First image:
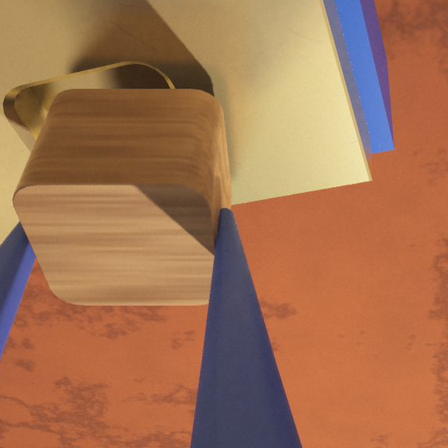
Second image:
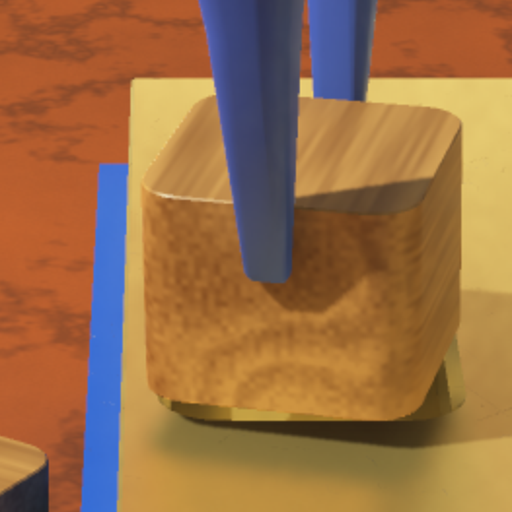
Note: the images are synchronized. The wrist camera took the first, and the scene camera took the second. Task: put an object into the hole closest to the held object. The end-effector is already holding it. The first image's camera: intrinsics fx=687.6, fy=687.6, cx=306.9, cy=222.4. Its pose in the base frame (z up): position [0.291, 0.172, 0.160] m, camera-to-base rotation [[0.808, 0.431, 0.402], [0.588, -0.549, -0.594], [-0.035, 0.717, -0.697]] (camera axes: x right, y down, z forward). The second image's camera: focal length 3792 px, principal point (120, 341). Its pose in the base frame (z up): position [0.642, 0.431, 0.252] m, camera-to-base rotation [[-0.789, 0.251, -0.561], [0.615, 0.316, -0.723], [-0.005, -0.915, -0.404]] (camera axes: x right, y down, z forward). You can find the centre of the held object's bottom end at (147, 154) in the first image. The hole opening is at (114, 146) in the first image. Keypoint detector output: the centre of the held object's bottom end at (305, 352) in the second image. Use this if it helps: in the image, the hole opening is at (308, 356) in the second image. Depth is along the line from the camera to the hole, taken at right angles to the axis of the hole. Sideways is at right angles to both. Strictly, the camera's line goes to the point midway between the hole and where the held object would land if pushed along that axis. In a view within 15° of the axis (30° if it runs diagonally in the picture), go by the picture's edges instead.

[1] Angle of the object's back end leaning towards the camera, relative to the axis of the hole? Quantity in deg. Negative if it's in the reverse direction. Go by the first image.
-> 0
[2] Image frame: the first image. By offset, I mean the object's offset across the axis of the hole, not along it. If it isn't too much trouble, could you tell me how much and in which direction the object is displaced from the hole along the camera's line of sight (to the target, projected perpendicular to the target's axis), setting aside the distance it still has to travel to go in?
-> 5.7 mm toward the camera
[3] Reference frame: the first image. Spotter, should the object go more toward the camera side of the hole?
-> No
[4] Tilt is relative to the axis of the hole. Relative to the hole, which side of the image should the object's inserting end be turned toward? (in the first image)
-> Right
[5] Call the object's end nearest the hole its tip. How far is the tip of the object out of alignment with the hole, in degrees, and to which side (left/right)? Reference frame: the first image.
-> 2 degrees, left
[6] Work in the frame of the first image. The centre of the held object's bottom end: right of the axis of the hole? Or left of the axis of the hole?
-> right
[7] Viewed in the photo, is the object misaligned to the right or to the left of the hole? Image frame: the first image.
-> Right
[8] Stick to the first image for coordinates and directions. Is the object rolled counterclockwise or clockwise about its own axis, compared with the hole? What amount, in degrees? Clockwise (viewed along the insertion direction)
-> clockwise, 15 degrees
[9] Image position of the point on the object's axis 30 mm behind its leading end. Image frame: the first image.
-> (125, 247)
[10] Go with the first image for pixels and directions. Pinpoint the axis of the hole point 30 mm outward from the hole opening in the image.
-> (82, 233)
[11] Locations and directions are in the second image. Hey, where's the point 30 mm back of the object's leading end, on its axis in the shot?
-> (304, 157)
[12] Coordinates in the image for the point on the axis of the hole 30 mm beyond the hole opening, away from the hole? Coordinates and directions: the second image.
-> (311, 163)
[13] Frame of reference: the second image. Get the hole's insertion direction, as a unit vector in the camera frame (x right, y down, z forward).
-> [0.00, 0.91, 0.40]
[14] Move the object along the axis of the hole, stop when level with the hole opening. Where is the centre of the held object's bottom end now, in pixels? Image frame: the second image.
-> (305, 385)
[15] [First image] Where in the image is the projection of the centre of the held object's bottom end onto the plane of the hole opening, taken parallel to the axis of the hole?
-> (151, 141)
